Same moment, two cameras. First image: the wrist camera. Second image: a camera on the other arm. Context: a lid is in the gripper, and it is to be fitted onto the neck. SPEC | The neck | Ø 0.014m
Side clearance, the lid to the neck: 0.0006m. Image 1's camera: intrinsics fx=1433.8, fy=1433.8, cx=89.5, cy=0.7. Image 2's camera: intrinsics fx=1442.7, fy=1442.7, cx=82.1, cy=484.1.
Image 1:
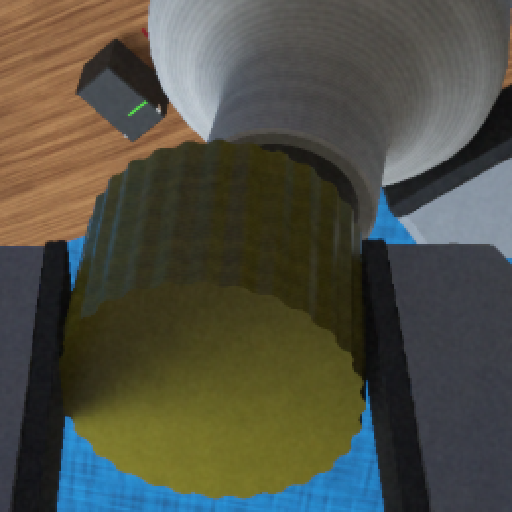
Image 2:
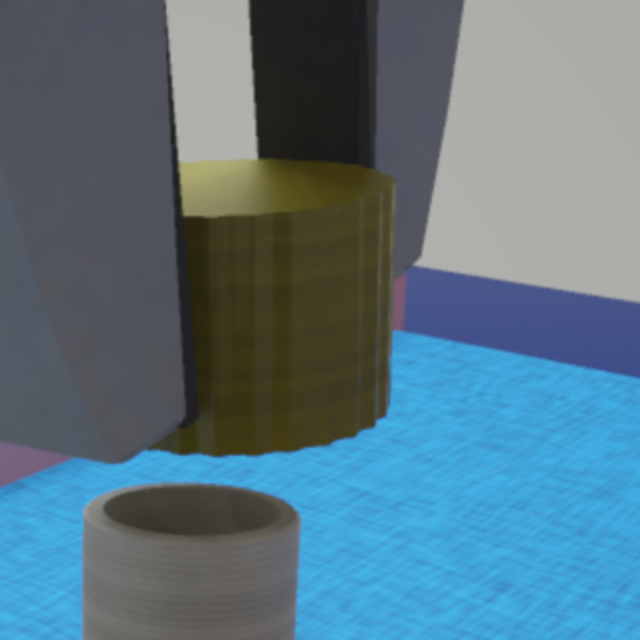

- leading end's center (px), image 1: (223, 248)
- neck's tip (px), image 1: (283, 203)
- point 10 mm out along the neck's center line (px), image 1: (261, 295)
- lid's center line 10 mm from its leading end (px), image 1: (213, 350)
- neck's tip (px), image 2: (191, 509)
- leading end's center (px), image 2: (231, 403)
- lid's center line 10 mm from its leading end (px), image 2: (229, 250)
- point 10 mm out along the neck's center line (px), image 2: (196, 355)
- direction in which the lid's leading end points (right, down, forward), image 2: [0.05, 0.93, 0.36]
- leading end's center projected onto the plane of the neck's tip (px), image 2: (227, 500)
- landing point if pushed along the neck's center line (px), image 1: (240, 190)
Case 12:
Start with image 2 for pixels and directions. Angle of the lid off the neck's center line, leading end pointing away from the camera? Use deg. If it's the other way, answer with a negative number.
+6
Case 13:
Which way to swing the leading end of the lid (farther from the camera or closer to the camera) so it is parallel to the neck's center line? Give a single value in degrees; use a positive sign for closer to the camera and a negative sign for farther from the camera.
+6
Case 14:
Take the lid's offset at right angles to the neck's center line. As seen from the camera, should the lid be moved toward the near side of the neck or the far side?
near
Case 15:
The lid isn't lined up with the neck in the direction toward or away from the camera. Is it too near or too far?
Too far
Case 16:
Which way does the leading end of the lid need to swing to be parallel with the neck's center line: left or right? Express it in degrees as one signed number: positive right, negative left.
-3
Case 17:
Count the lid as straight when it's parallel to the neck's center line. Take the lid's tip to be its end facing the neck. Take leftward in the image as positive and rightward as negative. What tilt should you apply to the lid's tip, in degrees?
3°
